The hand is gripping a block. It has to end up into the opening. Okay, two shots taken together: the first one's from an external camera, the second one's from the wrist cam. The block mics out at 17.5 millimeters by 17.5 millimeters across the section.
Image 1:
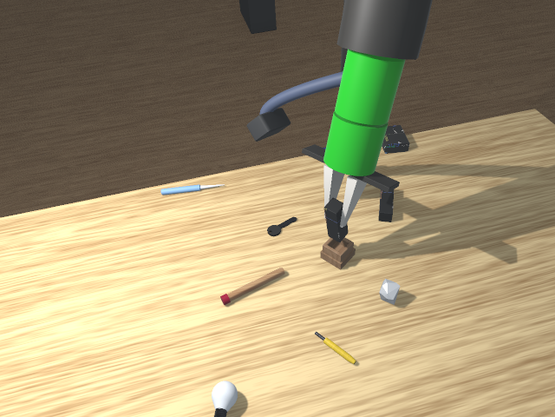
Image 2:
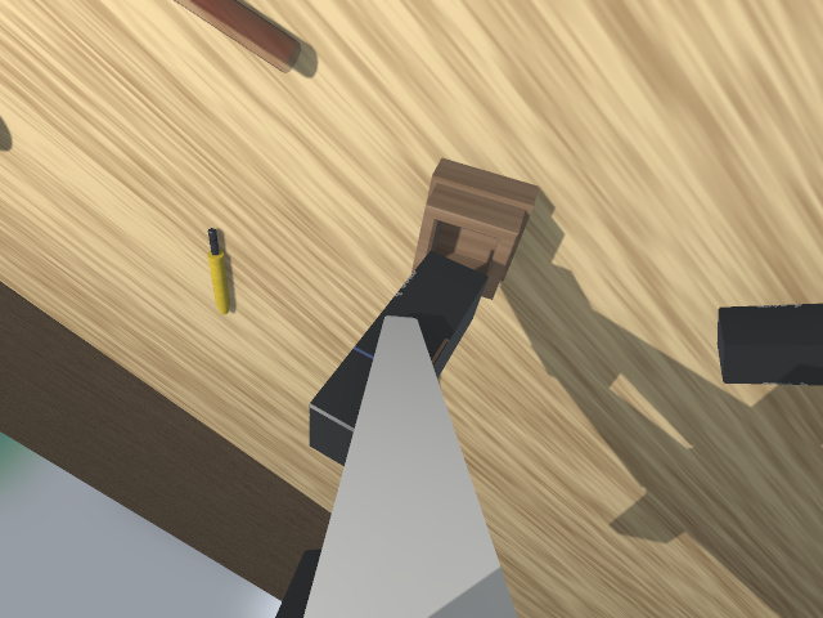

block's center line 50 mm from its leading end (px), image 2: [363, 415]
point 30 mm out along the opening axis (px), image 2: [434, 324]
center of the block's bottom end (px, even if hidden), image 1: [338, 234]
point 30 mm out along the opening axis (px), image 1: [339, 227]
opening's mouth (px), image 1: [338, 243]
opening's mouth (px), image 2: [460, 255]
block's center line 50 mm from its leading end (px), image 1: [335, 210]
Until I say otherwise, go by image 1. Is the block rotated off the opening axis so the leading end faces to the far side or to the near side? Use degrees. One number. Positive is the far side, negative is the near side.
7
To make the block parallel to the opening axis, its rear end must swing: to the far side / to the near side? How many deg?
far side, 7°
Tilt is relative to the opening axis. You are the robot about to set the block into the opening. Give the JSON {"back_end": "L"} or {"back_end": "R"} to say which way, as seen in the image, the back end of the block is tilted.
{"back_end": "L"}
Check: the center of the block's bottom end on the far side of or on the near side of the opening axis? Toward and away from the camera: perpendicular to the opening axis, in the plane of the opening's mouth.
far side
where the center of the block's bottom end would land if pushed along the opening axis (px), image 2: [464, 253]
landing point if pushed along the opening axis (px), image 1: [337, 242]
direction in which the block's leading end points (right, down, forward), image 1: [0.18, 0.63, 0.76]
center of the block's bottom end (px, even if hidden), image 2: [452, 284]
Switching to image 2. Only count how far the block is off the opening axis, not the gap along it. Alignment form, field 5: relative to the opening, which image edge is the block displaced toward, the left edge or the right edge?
Right edge
